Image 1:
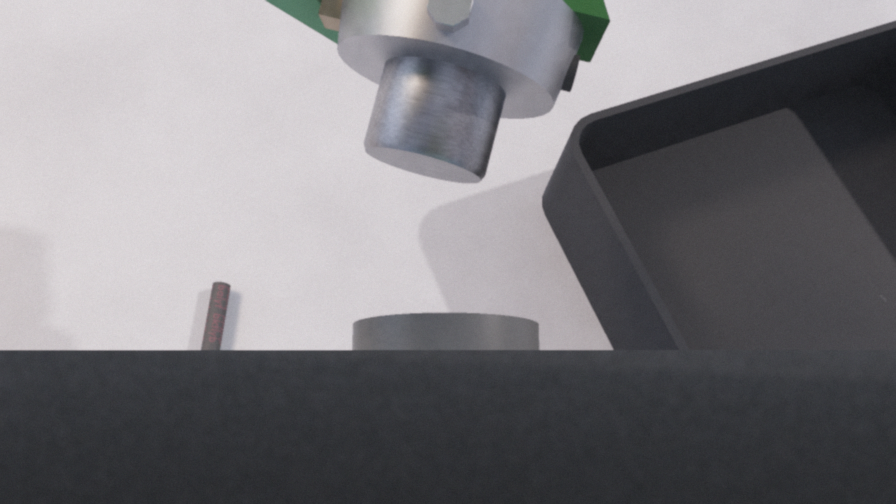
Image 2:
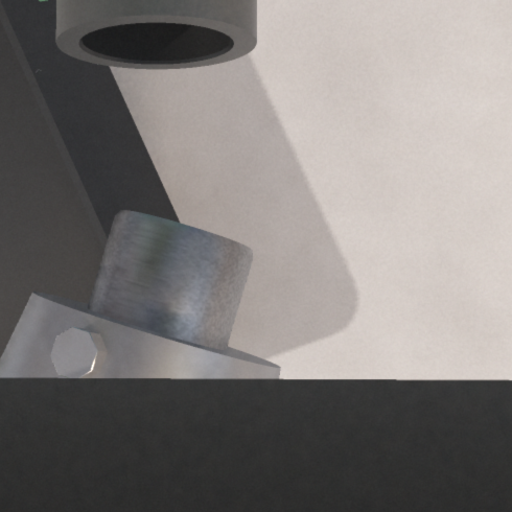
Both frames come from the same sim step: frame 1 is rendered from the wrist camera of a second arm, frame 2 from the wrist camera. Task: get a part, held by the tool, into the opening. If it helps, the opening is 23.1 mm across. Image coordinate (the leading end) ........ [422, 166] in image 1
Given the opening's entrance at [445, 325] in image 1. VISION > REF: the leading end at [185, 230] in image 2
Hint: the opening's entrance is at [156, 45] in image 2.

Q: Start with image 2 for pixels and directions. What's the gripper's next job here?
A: Swing the part's rear end 16 deg to the right, pivoting on its leading end. Shift the part 4.8 mm to the left and 0.5 mm nearer to the camera. Then push it straight in.
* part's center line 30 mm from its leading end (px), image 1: [464, 7]
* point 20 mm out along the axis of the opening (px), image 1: [446, 210]
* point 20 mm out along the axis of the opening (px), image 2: [155, 173]
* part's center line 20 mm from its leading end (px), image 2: [148, 353]
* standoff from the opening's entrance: 28.8 mm
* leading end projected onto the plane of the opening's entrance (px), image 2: [186, 46]
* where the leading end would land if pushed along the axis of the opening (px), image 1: [421, 327]
